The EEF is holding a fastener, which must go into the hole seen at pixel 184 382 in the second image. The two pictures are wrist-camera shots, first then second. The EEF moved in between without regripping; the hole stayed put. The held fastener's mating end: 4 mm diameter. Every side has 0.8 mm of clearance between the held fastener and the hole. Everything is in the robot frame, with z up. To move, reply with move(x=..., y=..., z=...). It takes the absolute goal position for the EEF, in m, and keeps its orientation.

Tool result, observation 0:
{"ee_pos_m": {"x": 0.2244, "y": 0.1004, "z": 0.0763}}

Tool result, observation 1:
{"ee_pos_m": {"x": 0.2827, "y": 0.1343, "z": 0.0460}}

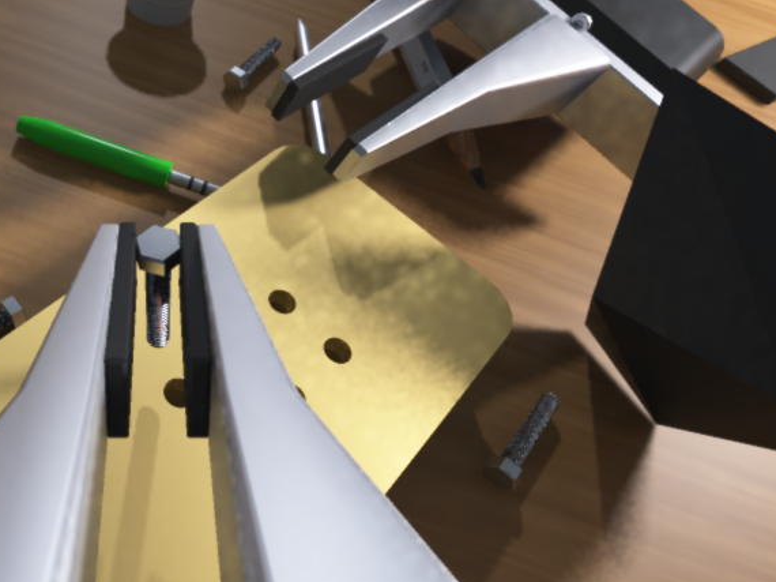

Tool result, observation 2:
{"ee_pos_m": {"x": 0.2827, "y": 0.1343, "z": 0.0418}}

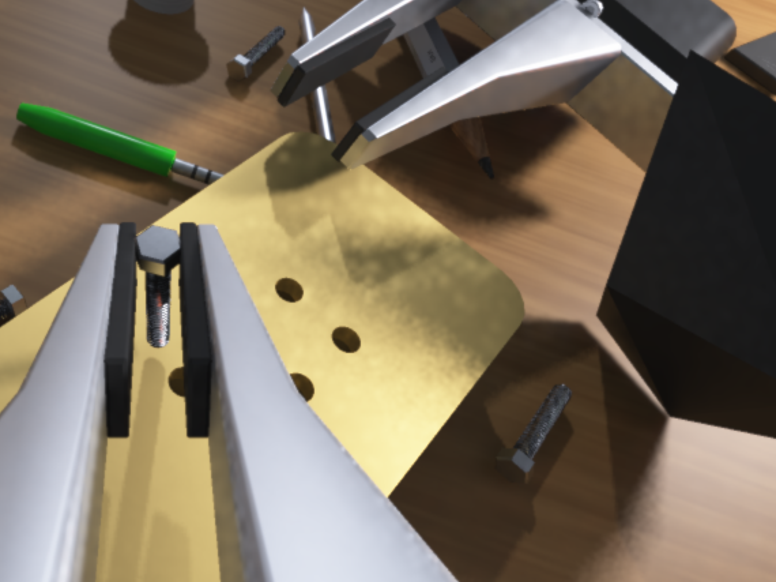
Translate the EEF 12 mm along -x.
move(x=0.2707, y=0.1343, z=0.0418)
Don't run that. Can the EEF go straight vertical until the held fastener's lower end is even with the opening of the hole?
move(x=0.2827, y=0.1343, z=0.0392)
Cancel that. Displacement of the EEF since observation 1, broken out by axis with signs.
{"x": 0.0000, "y": 0.0000, "z": -0.0042}
